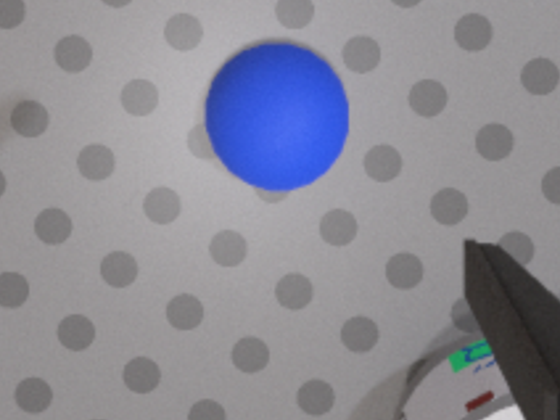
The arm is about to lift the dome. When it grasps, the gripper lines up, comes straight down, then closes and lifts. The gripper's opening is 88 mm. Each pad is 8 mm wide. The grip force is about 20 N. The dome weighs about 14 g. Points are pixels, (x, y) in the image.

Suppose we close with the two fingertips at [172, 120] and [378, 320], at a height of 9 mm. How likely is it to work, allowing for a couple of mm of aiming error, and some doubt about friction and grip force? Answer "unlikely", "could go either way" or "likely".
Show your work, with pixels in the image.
Way in: clear.
The fingers overlap it by 5 mm from their tips.
They only catch its edge, so the first finger pushes it aside.
Answer: unlikely
